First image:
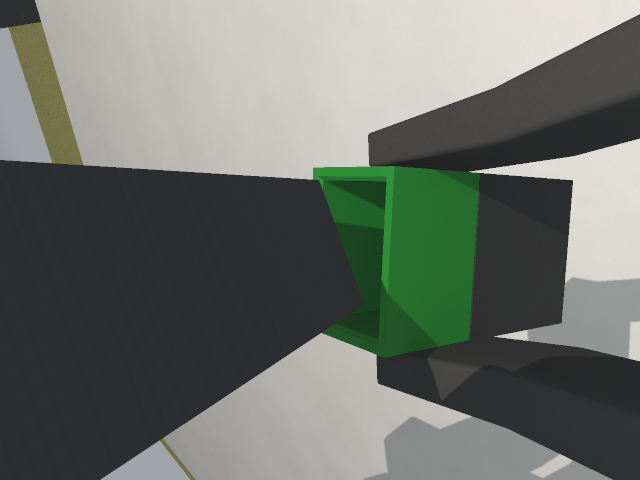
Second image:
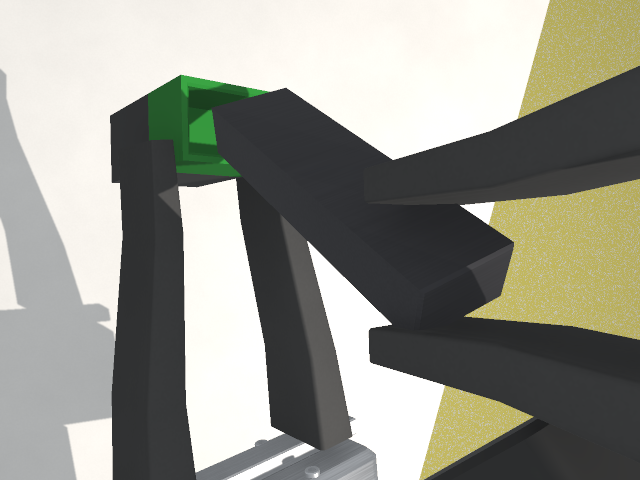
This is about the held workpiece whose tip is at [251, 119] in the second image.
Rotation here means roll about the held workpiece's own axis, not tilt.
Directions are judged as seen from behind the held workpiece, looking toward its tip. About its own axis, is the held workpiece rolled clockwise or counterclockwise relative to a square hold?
Counterclockwise
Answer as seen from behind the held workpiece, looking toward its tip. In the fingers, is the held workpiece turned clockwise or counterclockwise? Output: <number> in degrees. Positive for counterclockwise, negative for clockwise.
+23
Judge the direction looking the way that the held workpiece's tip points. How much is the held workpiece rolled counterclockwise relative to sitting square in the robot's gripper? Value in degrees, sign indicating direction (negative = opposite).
+23
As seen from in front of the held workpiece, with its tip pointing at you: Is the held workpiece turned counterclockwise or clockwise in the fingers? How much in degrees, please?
Clockwise, 23 deg
